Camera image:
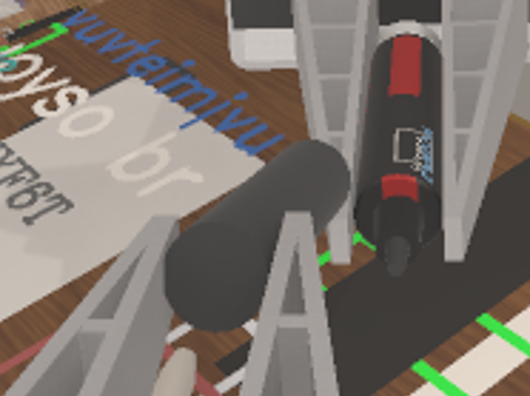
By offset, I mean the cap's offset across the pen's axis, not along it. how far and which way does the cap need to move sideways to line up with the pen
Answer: 15.2 mm right

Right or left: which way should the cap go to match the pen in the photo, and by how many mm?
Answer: Right, 15.2 mm

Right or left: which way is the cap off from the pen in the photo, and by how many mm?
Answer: Left, 15.2 mm

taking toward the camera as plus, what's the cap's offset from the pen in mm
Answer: +17.3 mm

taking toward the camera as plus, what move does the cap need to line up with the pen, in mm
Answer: -17.3 mm

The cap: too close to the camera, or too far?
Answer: Too close

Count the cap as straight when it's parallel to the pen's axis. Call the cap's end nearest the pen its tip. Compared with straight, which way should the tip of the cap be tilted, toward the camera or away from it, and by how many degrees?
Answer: Toward the camera, 18.4°

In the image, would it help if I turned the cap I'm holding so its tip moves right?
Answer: No

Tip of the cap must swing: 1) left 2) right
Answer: 1
